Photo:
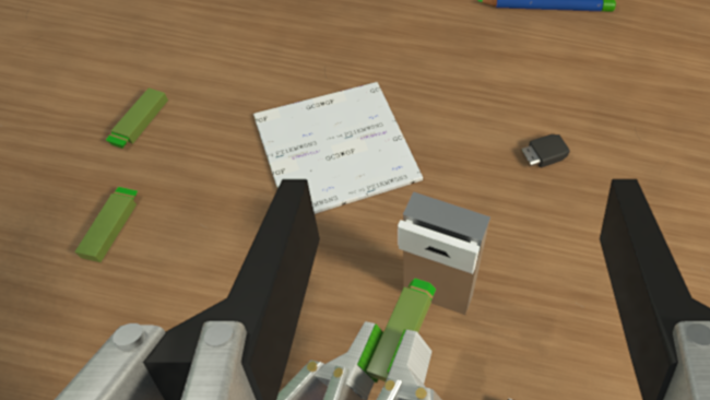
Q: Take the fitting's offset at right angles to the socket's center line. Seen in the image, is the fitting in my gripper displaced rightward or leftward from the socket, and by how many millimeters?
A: Leftward, 0.8 mm

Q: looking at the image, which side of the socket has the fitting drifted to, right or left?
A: left

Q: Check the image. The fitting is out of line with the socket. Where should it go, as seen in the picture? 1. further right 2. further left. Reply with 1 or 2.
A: 1

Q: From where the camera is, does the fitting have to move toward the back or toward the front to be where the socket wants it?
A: front

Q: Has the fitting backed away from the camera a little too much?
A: Yes

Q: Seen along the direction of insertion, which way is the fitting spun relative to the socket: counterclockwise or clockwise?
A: It's spun counterclockwise.
